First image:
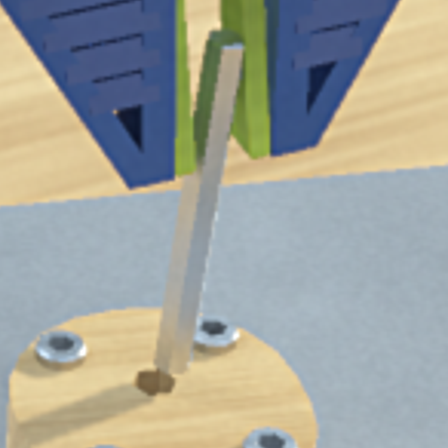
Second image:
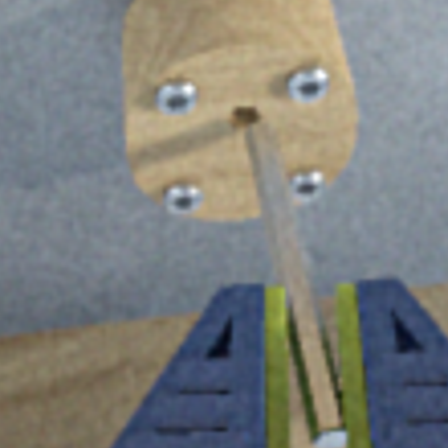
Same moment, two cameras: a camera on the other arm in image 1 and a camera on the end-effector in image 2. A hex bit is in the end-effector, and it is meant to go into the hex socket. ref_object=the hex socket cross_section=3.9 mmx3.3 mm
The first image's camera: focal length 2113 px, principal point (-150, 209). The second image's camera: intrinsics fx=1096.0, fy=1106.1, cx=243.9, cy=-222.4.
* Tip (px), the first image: (171, 365)
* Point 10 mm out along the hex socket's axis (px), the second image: (257, 200)
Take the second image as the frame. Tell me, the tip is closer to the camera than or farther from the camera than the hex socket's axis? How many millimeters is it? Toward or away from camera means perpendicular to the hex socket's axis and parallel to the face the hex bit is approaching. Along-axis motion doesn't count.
0.2 mm farther
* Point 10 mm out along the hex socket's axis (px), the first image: (164, 285)
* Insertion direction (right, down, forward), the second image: [-0.12, -0.52, 0.85]
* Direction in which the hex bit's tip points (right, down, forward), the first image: [-0.05, 0.83, 0.55]
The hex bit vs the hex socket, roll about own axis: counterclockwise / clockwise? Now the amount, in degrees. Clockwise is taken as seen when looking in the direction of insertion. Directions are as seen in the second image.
3 deg counterclockwise
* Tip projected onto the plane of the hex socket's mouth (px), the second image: (257, 117)
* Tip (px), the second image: (259, 130)
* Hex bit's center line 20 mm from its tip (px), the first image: (205, 161)
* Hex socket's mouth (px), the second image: (244, 118)
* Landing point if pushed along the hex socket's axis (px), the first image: (170, 381)
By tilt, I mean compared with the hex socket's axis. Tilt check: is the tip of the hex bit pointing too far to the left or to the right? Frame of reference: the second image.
left
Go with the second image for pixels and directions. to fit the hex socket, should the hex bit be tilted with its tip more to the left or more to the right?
right
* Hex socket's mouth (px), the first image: (154, 382)
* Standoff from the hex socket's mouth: 1.7 mm
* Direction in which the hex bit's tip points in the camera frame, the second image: [-0.17, -0.51, 0.84]
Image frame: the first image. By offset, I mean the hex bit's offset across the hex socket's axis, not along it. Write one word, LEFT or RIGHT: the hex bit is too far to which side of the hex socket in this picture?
RIGHT
